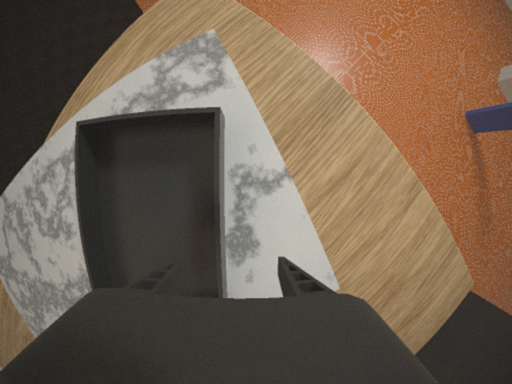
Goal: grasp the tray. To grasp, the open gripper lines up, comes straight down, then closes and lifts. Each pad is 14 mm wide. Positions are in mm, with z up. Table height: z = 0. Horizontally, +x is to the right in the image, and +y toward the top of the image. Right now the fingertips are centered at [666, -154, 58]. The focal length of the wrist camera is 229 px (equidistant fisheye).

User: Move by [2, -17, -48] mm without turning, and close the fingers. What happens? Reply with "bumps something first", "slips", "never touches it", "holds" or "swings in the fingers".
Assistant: holds

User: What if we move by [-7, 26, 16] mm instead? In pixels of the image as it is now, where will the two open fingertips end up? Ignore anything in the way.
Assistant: [167, 235] and [271, 236]

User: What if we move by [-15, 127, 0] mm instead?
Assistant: [164, 79] and [256, 75]

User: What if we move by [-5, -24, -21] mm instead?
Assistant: [190, 281] and [267, 282]

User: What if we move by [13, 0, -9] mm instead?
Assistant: [208, 260] and [293, 259]

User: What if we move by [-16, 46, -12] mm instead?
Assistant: [166, 197] and [254, 197]

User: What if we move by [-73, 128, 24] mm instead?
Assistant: [77, 81] and [158, 64]

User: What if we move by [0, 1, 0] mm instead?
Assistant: [187, 264] and [277, 264]

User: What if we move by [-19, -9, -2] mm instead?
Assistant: [164, 274] and [249, 276]
